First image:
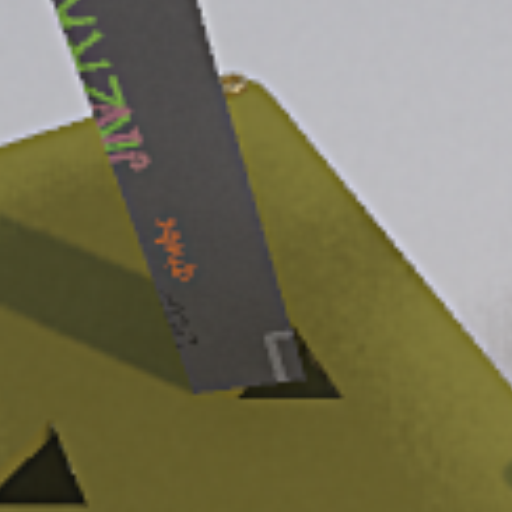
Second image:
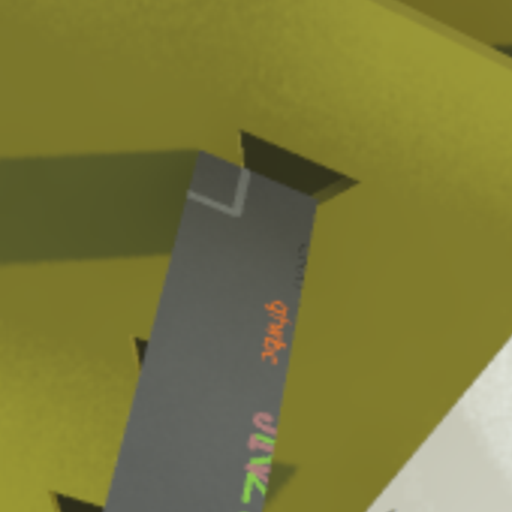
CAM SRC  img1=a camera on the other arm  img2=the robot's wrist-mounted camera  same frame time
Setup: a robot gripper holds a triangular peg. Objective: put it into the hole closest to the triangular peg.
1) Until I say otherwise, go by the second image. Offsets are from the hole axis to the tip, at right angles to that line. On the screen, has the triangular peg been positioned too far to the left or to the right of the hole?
It has been positioned too far to the left.
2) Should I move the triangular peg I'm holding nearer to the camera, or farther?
I should move it nearer.
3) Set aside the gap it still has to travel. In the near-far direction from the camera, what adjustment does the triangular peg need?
Move it nearer the camera.
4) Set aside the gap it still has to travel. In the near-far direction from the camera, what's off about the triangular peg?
It's too far from the camera.
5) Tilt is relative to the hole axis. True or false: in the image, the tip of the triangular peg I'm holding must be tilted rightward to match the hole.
False
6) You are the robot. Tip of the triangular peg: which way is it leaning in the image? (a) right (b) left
a
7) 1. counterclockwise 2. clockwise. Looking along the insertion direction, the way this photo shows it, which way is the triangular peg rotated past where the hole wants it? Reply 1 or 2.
1
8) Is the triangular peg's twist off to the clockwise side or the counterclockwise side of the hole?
counterclockwise
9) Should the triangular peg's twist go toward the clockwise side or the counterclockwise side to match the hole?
clockwise
